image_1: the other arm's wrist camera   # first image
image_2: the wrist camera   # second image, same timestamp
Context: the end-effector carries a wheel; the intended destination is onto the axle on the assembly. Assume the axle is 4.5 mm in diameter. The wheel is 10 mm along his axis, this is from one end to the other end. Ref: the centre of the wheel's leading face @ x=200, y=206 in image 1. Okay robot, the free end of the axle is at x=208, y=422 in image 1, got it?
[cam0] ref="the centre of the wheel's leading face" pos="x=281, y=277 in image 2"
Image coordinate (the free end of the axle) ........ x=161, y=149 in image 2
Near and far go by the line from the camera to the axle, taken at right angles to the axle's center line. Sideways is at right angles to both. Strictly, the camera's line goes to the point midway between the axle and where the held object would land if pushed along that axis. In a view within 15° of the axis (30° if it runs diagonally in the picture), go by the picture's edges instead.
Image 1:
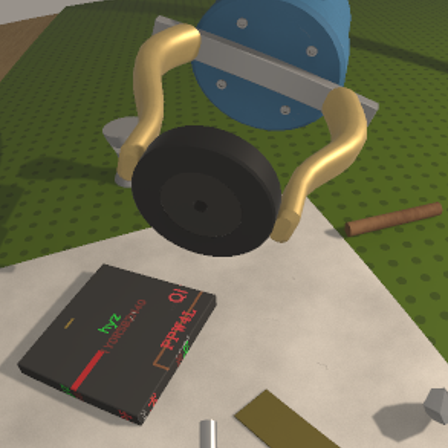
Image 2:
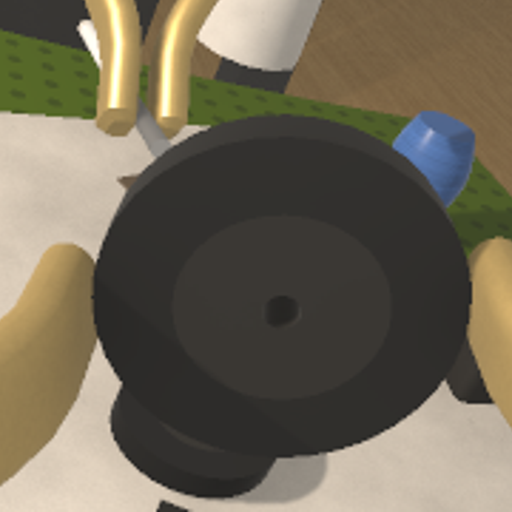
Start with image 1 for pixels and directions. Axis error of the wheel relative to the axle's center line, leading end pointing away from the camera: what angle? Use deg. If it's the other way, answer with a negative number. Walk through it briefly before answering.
Leading end at x=200, y=206
10 mm back along its center line: x=209, y=186
If it were straight, that would be at x=200, y=184
The difference has a component of 1.6 px away from the camera
At about 2.03 px/mm, that's 1.6 / 2.03 = 0.8 mm
Its tail end leans asin(0.8 / 10) = 5° that way, so its leading end points towards the camera
Final answer: -5
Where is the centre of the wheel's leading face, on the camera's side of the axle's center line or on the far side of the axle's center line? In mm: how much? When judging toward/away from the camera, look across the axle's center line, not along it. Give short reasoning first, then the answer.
Image 1: leading end at x=200, y=206, axle at x=208, y=422
Image 2: leading end at x=281, y=277, axle at x=161, y=149
Let g be the gap along the axis, d the offset away from image 1's camera, and s the offset to the right in image 1
s ≈ -2.2 mm
In image 1 it looks 68.2 mm out along the axis: 0.96 g - 0.29 d = 68.2
In image 2 it looks 24.3 mm out along the axis: 0.37 g + 0.7 d - 0.62 s = 24.3
Solving: g = 69.8 mm, d = -4.1 mm
Final answer: Camera's side, 4.1 mm
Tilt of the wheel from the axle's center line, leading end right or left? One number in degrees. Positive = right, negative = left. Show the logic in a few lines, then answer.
Leading end at x=200, y=206
10 mm back along its center line: x=209, y=186
If it were straight, that would be at x=200, y=184
The difference has a component of 8.8 px right
At about 2.96 px/mm, that's 8.8 / 2.96 = 3.0 mm
Its tail end leans asin(3.0 / 10) = 17° that way, so its leading end points left
Final answer: -17
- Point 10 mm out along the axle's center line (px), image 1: x=208, y=386
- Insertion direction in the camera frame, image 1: [0.01, 0.81, -0.59]
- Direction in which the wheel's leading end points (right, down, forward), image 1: [-0.28, 0.72, -0.63]
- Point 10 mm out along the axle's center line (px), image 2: x=171, y=165
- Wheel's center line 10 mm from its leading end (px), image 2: x=282, y=311
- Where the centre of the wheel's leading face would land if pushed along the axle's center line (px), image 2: x=175, y=133
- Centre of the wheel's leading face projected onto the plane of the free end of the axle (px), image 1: x=199, y=417
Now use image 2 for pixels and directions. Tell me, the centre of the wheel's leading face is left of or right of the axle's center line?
Right
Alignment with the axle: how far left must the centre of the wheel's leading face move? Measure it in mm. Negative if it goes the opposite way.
4.2
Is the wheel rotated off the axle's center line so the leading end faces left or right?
Right
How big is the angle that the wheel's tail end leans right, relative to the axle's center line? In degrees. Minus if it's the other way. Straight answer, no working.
-16
